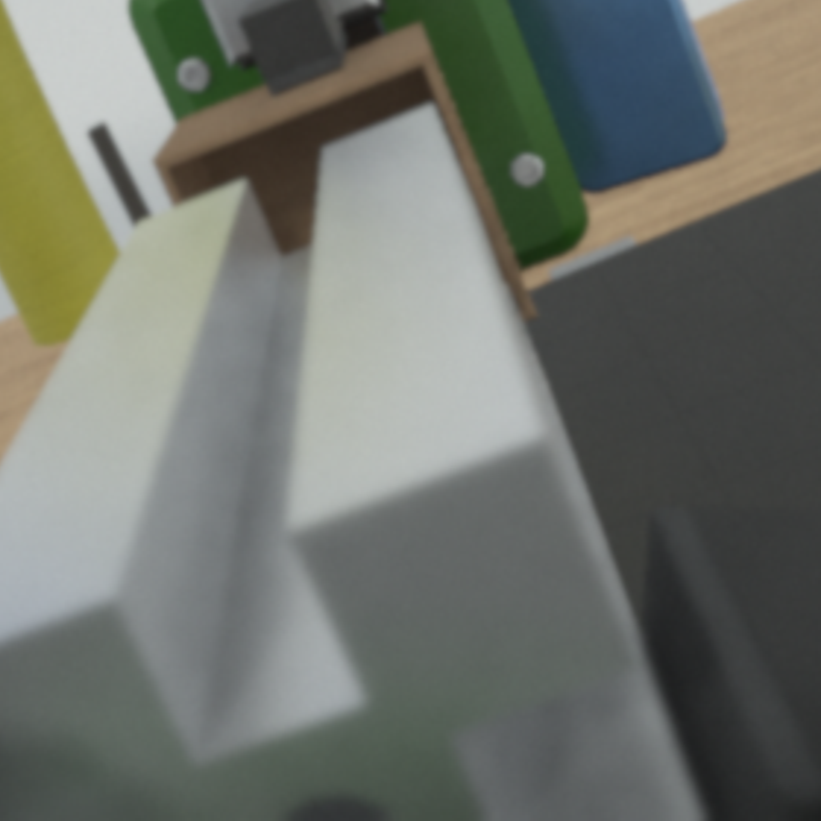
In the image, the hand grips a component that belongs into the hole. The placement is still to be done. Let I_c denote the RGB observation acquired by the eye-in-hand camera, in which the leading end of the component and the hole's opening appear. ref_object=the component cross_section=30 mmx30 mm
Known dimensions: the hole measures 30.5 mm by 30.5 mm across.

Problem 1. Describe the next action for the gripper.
It's lined up and straight, so slide it straight in.
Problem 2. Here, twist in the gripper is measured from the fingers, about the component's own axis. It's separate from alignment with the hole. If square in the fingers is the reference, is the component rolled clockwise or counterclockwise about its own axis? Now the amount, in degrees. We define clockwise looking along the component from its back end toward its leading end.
Counterclockwise, 24°
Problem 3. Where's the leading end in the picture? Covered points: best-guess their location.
[345, 304]
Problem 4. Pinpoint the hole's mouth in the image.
[346, 240]
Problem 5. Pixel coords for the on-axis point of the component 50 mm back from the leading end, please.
[342, 588]
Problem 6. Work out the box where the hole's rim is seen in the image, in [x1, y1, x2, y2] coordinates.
[166, 63, 523, 407]
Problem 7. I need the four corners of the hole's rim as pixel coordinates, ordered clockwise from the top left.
[166, 167], [422, 63], [523, 312], [273, 407]
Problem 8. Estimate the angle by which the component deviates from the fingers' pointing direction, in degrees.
0°
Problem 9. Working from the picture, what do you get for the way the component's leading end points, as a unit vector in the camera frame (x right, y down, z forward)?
[0.01, -0.20, 0.98]
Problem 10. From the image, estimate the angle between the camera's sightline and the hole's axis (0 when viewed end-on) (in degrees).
16°
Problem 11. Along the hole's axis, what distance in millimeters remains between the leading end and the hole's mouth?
21 mm
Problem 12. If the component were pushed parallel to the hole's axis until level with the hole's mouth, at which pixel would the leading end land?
[347, 241]
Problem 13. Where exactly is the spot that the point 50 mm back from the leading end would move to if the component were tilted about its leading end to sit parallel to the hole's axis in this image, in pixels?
[336, 585]
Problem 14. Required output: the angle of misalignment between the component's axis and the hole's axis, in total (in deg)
0°
